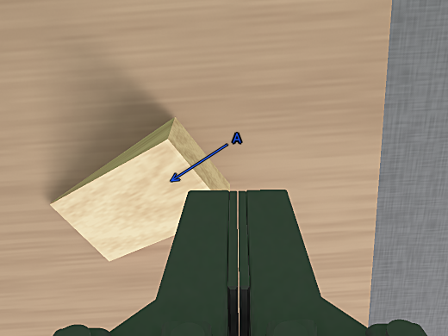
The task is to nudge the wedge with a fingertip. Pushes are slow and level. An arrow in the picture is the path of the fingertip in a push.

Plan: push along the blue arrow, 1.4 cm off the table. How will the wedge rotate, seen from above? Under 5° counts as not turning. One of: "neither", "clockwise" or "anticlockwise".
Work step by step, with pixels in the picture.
The push goes from (226, 144) to (171, 180).
In the picture, it goes mostly left.
The center of mass is at (154, 191).
The push's line passes through the center of mass.
Pushing left, through the center of mass, slides it with almost no turn.
Answer: neither
